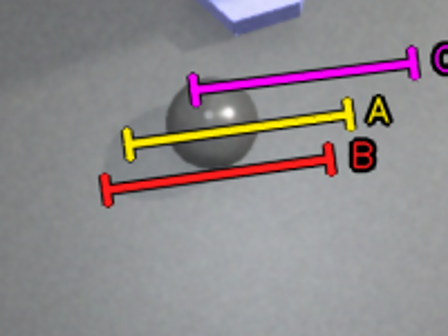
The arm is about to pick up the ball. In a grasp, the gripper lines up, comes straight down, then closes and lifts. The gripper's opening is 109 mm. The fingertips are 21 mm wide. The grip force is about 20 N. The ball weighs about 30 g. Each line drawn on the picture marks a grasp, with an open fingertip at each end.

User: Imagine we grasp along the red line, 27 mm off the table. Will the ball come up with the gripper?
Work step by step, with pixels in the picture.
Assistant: Open fingertips: (106, 190) and (329, 159)
Way in: clear.
The fingers overlap it by 12 mm from their tips.
They meet a corner or a slope.
That's too steep for friction to hold.
Answer: No.
